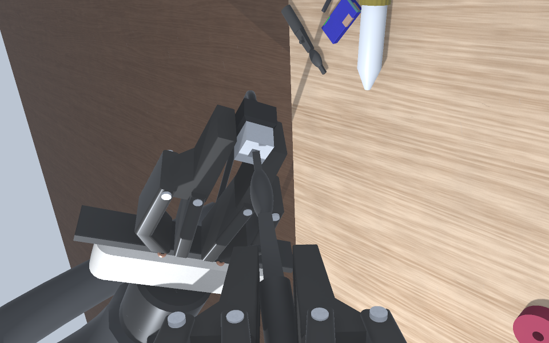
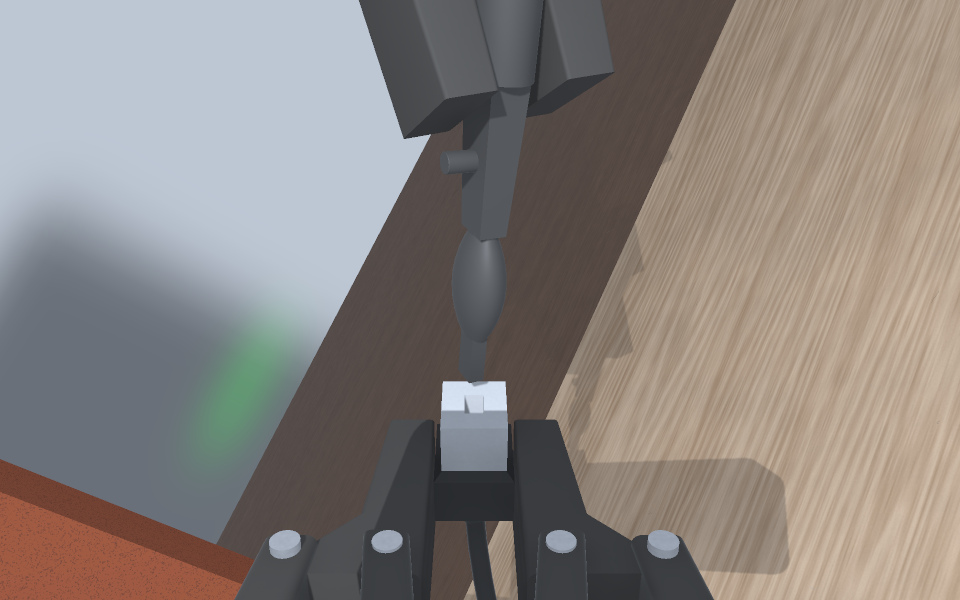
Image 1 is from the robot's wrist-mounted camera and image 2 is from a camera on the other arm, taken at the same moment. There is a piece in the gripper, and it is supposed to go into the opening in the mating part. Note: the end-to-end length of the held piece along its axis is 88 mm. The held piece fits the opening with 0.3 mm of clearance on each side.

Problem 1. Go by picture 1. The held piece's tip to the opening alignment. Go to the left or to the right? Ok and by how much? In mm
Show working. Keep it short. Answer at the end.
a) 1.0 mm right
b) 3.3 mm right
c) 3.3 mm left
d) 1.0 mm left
Tip at (256, 154), opening at (253, 153)
Gap along the axis ≈ 3.8 mm
Pushed straight in, it lands at (256, 147)
Its miss has a component of 2.3 px to the right
Scale that way ≈ 2.36 px/mm
Offset = 2.3 / 2.36 = 1.0 mm
Answer: d

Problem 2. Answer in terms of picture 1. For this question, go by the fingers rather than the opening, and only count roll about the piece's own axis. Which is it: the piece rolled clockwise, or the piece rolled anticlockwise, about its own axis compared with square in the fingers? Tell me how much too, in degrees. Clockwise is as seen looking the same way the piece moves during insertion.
0 deg

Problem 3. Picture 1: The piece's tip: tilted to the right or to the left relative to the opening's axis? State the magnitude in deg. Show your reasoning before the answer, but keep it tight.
Tip at (256, 154)
50 mm back along its center line: (271, 265)
If it were straight, that would be at (259, 266)
The difference has a component of 12.5 px to the right
At about 2.85 px/mm, that's 12.5 / 2.85 = 4.4 mm
Its rear end leans asin(4.4 / 50) = 5° that way, so its tip points to the left
Answer: left, 5 deg

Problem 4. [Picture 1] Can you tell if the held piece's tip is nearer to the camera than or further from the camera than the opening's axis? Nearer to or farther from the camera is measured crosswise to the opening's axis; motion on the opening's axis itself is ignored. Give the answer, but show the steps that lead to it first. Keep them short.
Picture 1: tip at (256, 154), opening at (253, 153)
Picture 2: tip at (470, 375), opening at (474, 404)
Let g be the gap along the axis, d the offset away from picture 1's camera, and s the offset to the right in picture 1
s ≈ 1.0 mm
In picture 1 it looks 0.6 mm out along the axis: 0.78 g + 0.62 d = 0.6
In picture 2 it looks 5.5 mm out along the axis: 0.78 g - 0.57 d + 0.25 s = 5.5
Solving: g = 3.9 mm, d = -3.9 mm
Answer: nearer

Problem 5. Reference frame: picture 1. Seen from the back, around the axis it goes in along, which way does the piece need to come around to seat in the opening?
Clockwise

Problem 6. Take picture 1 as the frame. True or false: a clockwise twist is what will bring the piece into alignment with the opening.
True

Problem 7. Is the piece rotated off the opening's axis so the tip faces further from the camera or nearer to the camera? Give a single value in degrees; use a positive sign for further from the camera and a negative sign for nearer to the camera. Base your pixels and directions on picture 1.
1

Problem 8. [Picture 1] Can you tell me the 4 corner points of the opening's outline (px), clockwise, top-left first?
(252, 148), (260, 150), (255, 158), (247, 156)

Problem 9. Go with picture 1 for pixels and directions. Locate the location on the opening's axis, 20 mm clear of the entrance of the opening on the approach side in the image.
(254, 192)

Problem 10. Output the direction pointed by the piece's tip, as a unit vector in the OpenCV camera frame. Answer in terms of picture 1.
[-0.13, -0.80, 0.58]

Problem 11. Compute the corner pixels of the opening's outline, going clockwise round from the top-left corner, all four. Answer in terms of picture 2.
(464, 395), (483, 395), (484, 413), (464, 413)

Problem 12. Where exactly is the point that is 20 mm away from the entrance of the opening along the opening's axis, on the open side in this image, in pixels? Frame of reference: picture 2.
(474, 315)

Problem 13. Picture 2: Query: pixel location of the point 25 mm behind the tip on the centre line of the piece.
(480, 258)

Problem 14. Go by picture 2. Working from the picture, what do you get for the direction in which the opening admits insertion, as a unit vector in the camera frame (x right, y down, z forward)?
[0.00, 0.85, 0.52]

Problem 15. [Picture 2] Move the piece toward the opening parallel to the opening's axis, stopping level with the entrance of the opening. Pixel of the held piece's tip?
(470, 391)
